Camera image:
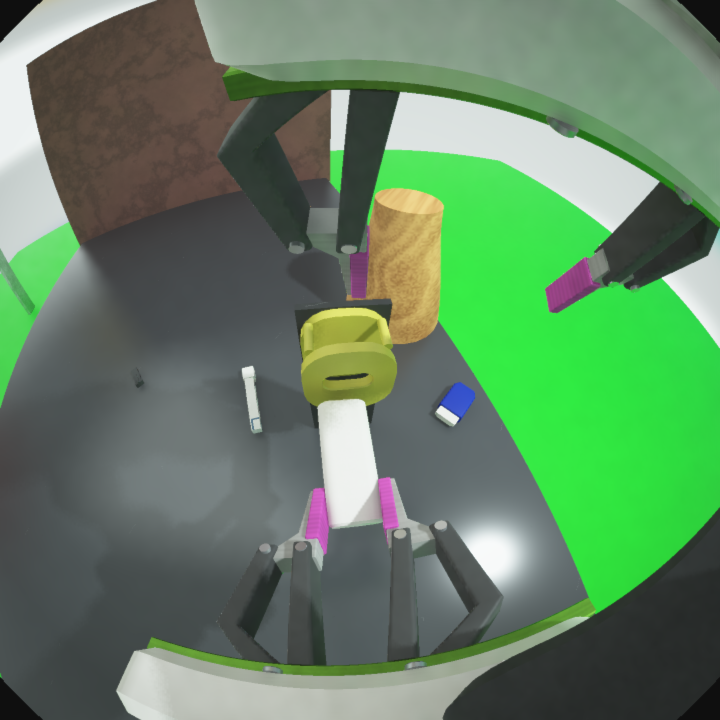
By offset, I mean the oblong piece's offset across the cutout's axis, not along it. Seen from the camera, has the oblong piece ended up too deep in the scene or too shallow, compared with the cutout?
Too deep

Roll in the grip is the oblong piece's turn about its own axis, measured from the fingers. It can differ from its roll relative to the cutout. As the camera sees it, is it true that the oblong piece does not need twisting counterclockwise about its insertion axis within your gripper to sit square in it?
No

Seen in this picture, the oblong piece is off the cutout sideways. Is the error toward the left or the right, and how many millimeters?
Toward the left, 5 mm

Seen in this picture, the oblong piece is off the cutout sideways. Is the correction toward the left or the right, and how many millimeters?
Toward the right, 5 mm
